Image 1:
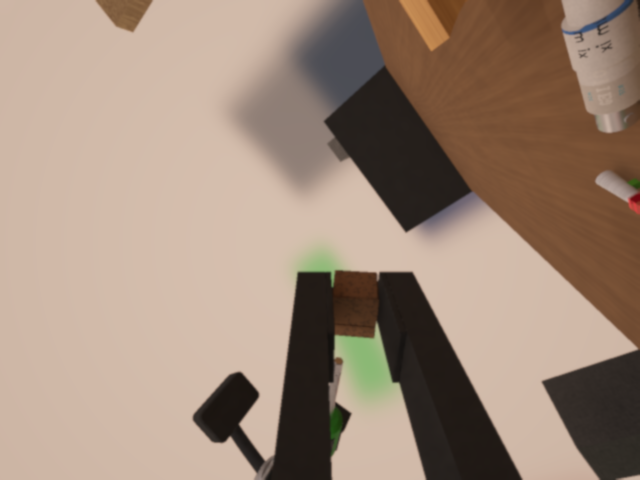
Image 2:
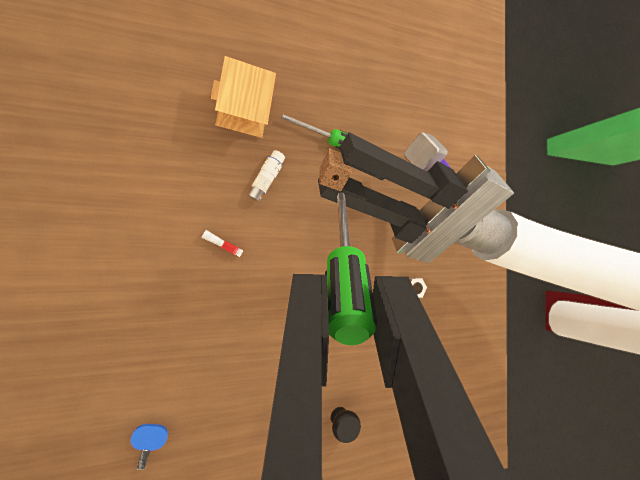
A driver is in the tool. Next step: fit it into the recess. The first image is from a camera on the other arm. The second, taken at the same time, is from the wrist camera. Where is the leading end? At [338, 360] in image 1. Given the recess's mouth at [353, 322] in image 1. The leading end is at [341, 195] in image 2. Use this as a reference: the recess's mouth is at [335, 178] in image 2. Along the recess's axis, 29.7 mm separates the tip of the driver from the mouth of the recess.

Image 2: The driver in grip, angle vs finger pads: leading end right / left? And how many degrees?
0.4° right

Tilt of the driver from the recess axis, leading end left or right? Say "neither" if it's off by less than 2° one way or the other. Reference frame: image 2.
neither

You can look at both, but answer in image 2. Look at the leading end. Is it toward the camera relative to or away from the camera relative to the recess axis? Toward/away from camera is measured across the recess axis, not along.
Toward

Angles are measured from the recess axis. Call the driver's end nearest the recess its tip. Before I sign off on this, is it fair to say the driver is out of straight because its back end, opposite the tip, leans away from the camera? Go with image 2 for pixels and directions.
No

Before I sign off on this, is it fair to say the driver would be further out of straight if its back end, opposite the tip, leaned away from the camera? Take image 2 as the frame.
No

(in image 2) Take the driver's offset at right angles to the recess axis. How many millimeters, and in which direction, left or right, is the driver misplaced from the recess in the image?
3.1 mm, right

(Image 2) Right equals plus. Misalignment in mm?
3.1 mm
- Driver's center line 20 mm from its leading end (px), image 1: [334, 381]
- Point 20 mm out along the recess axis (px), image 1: [351, 349]
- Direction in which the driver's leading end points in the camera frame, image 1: [0.07, -0.81, -0.59]
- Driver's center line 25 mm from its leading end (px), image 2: [342, 216]
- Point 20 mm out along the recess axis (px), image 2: [336, 193]
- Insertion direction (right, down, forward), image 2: [0.00, -0.71, 0.71]
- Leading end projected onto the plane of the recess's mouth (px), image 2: [339, 171]
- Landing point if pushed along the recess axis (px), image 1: [339, 321]
